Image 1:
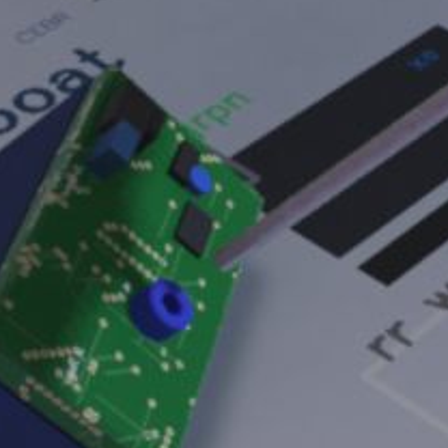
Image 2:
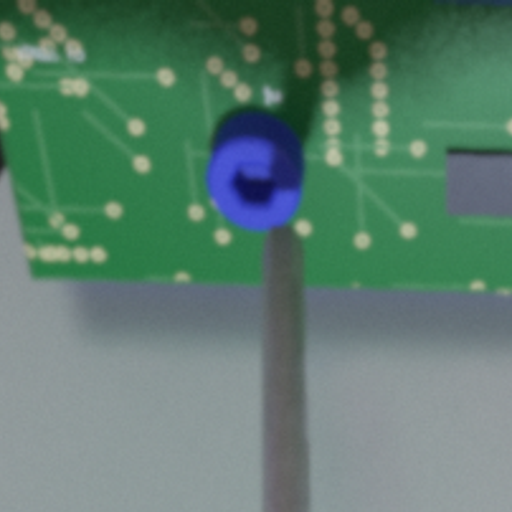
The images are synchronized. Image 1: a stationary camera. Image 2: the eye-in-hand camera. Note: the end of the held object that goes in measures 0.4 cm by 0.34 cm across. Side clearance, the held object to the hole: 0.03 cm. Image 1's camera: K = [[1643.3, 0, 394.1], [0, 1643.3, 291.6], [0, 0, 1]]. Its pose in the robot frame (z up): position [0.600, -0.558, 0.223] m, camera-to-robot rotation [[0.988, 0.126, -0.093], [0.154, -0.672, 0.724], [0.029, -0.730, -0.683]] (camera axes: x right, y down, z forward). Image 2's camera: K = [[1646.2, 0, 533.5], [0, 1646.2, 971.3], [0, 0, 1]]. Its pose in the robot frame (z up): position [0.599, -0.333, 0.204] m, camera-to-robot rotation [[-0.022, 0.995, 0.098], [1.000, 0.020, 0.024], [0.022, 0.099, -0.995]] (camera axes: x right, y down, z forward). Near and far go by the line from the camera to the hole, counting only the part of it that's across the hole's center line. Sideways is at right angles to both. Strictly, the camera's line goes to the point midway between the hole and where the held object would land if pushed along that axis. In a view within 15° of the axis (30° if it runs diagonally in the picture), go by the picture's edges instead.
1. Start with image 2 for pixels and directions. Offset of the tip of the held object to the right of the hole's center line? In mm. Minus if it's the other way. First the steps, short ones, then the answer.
Tip at (283,240), hole at (253,186)
Gap along the axis ≈ 10.5 mm
Pushed straight in, it lands at (292,189)
Its miss has a component of 39.1 px to the right
Scale that way ≈ 10.04 px/mm
Offset = 39.1 / 10.04 = 3.9 mm
=> 3.9
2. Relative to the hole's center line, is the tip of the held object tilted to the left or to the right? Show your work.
Tip at (283,240)
30 mm back along its center line: (285,413)
If it were straight, that would be at (250,412)
The difference has a component of 33.8 px to the right
At about 11.67 px/mm, that's 33.8 / 11.67 = 2.9 mm
Its rear end leans asin(2.9 / 30) = 6° that way, so its tip points to the left
=> left
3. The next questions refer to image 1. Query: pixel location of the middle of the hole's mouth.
(173,302)
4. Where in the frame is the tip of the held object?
(219,262)
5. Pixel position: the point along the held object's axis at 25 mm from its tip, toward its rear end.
(324,187)
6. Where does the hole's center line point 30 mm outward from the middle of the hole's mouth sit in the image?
(293,226)
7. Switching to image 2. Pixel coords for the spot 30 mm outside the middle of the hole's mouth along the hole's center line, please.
(219,344)
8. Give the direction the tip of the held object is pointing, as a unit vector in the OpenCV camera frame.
[-0.10, -0.78, 0.62]
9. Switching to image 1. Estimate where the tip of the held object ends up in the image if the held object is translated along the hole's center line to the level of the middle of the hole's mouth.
(179,288)
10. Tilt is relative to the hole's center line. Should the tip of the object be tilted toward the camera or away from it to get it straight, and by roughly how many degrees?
Away from the camera, 5°
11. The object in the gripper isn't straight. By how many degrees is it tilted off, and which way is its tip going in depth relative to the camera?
5°, tip toward the camera
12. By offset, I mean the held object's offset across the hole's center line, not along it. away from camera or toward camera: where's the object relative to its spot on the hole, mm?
away from camera, 3.7 mm
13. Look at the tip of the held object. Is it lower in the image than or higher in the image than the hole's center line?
higher
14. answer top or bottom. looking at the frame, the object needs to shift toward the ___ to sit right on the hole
bottom
